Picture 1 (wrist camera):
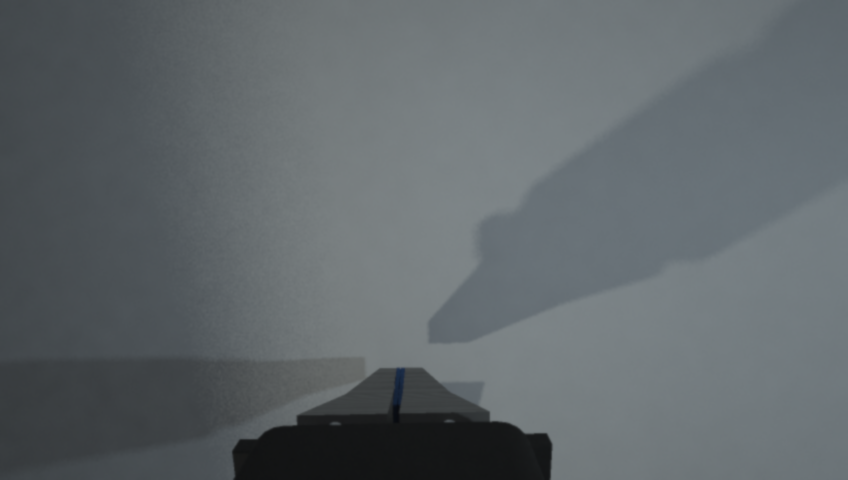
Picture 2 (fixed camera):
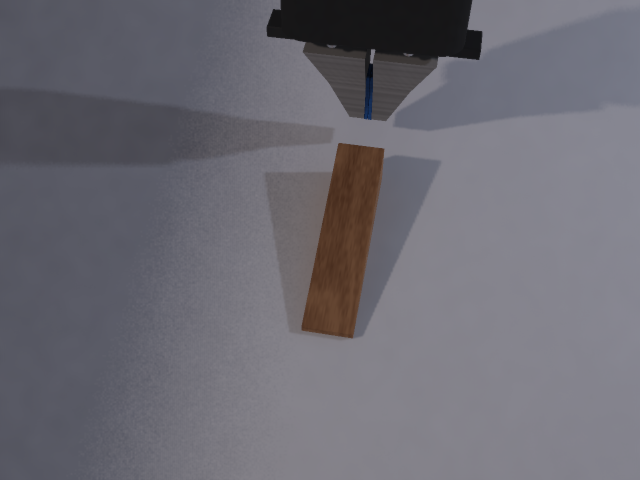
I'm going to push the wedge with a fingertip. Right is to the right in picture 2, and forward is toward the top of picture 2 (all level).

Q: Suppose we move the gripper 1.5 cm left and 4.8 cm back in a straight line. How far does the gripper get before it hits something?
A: About 2.4 cm
